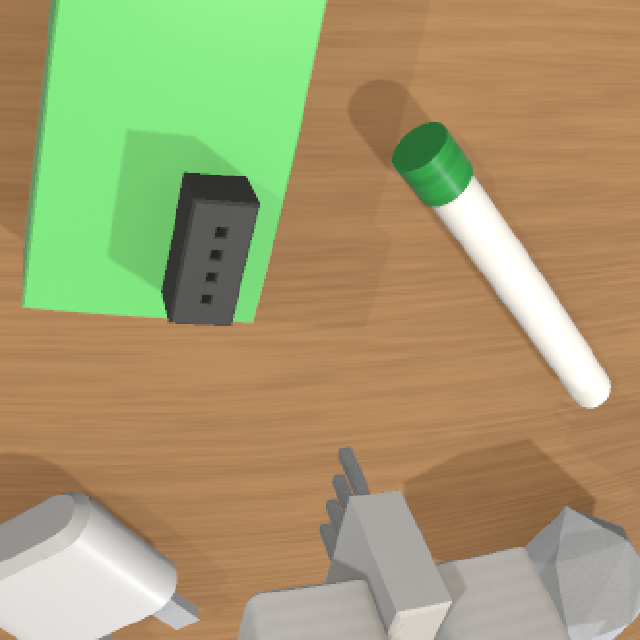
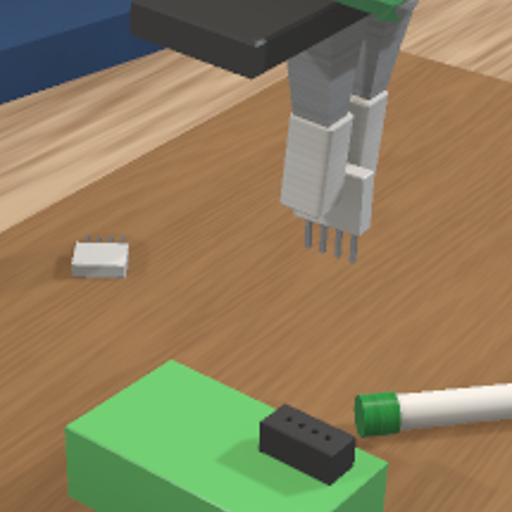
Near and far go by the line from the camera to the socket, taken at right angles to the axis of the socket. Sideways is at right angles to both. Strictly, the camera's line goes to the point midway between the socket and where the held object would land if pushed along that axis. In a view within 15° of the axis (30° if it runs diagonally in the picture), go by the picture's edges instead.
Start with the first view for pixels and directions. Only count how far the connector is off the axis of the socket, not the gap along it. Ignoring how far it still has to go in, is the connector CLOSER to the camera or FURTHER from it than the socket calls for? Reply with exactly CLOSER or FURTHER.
FURTHER

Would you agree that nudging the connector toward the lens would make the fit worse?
No

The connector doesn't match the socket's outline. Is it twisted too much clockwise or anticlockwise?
anticlockwise

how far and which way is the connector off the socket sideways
4 mm right
